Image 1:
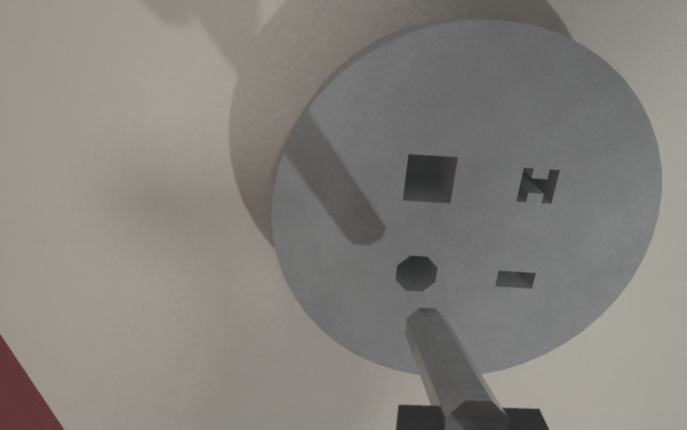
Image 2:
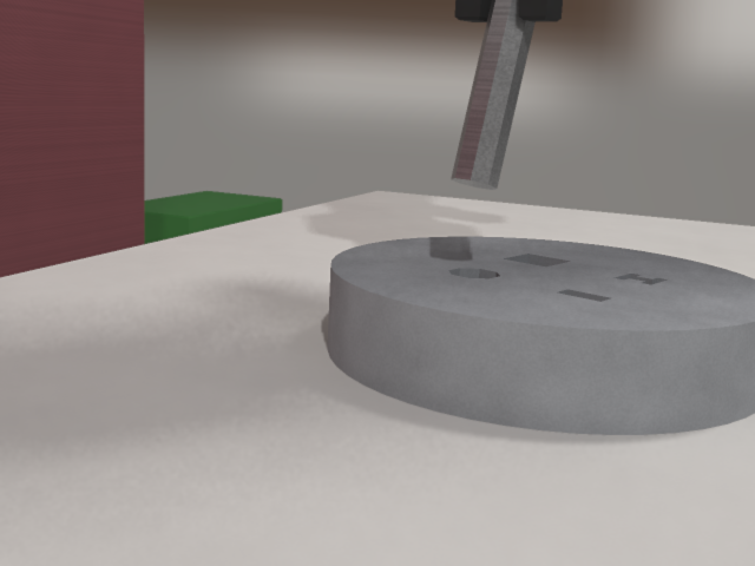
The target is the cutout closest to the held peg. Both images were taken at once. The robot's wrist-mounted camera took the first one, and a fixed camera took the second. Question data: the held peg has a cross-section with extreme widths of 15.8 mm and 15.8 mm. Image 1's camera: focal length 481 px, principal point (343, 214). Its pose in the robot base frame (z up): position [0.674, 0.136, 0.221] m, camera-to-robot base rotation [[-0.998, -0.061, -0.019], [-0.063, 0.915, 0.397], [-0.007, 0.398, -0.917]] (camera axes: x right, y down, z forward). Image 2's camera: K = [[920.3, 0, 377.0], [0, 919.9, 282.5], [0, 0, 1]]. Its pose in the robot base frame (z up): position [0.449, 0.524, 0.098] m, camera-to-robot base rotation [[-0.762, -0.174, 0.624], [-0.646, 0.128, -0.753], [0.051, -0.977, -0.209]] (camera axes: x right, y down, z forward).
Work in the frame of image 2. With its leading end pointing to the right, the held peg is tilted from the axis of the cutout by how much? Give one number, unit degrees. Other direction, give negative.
-9

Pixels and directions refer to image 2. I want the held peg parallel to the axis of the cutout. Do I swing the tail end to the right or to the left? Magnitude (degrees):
9° left
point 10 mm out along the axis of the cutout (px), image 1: (419, 285)

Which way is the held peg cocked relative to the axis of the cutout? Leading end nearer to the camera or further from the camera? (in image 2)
nearer

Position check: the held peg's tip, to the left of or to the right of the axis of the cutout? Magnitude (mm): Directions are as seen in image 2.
2.5 mm left

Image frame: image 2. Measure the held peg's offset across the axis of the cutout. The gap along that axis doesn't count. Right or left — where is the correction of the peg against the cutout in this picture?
Right
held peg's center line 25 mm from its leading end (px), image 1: (439, 354)
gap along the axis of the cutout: 33.2 mm

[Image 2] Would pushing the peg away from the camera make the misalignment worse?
No

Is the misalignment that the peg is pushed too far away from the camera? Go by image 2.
No
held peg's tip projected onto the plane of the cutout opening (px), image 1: (415, 282)
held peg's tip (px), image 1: (426, 327)
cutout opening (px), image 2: (474, 273)
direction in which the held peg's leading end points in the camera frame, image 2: [-0.22, 0.97, 0.00]
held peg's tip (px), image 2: (473, 184)
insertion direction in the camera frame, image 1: [0.01, -0.40, 0.92]
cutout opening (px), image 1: (416, 273)
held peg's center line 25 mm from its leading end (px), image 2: (489, 116)
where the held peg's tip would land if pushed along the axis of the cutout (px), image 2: (467, 274)
